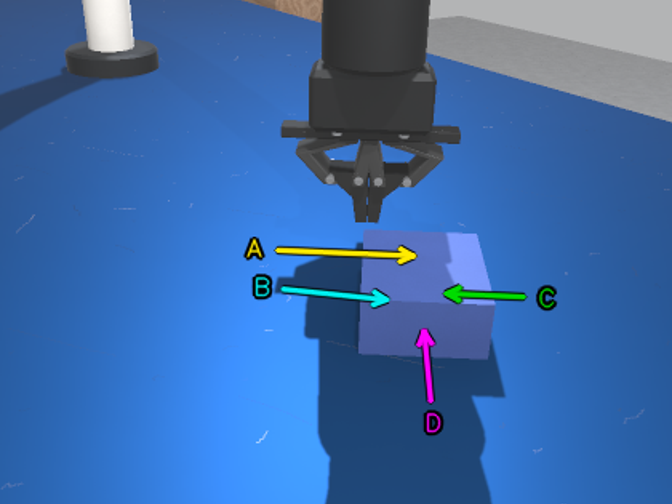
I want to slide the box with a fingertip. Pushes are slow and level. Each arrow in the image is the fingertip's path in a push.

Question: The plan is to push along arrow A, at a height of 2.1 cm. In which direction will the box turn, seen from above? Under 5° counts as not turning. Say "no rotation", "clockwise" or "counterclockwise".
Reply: clockwise
